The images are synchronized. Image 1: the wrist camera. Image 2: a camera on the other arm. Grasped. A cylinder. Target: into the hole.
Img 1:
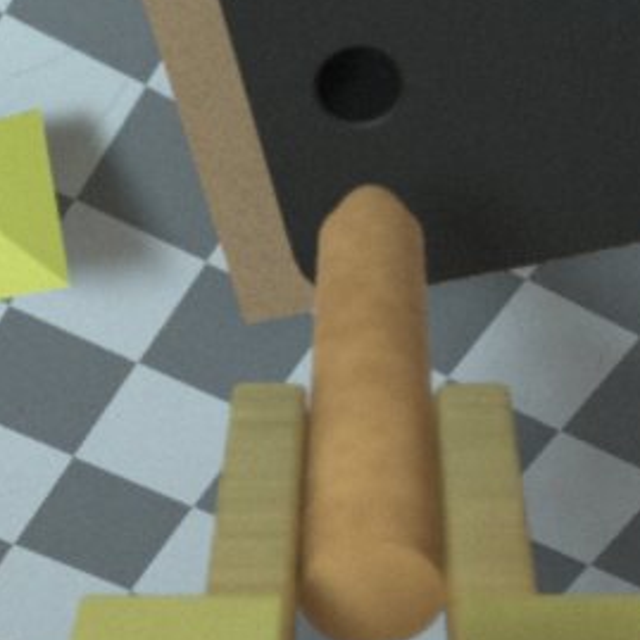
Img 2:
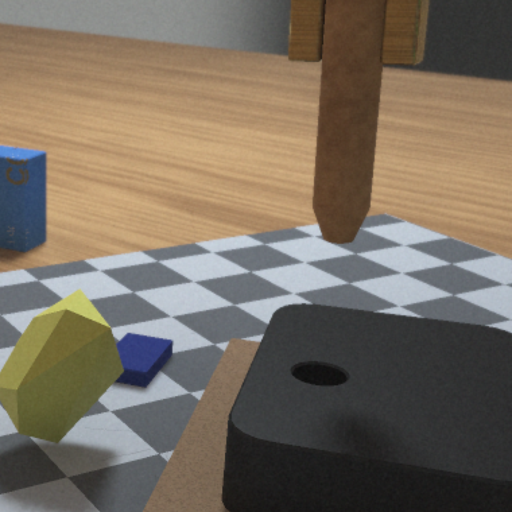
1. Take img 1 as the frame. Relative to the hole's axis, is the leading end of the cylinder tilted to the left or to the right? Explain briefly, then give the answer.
Leading end at (371, 208)
50 mm back along its center line: (371, 453)
If it were straight, that would be at (390, 454)
The difference has a component of 19.6 px to the left
At about 8.93 px/mm, that's 19.6 / 8.93 = 2.2 mm
Its tail end leans asin(2.2 / 50) = 3° that way, so its leading end points to the right
=> right
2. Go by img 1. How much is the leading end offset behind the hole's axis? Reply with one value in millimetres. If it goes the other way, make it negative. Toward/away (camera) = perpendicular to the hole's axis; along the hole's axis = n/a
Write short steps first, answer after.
Img 1: leading end at (371, 208), hole at (358, 87)
Img 2: leading end at (338, 239), hole at (319, 373)
Let g be the gap along the axis, d the offset away from img 1's camera, and s the offset to the right in img 1
s ≈ 0.4 mm
In img 1 it looks 17.6 mm out along the axis: 0.47 g + 0.88 d = 17.6
In img 2 it looks 35.6 mm out along the axis: 0.91 g - 0.41 d - 0.08 s = 35.6
Solving: g = 38.8 mm, d = -0.7 mm
=> -0.7
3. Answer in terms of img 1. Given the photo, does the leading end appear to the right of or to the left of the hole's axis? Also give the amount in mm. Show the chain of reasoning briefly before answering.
Leading end at (371, 208), hole at (358, 87)
Gap along the axis ≈ 38.8 mm
Pushed straight in, it lands at (361, 83)
Its miss has a component of 2.6 px to the right
Scale that way ≈ 5.81 px/mm
Offset = 2.6 / 5.81 = 0.4 mm
=> right, 0.4 mm
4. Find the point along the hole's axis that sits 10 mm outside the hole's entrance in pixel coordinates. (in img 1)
(361, 115)
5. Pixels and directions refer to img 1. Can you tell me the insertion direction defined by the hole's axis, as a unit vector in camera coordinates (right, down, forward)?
[-0.04, -0.42, 0.91]
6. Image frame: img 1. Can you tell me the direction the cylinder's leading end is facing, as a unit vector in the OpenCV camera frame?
[0.00, -0.42, 0.91]
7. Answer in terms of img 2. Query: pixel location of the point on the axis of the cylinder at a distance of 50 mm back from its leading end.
(353, 42)
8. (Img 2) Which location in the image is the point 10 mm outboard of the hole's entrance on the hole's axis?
(323, 340)
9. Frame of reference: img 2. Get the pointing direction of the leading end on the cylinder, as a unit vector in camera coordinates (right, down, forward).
[0.03, 0.93, 0.38]
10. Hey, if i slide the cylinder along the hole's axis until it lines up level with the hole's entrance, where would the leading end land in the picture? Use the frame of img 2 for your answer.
(322, 372)
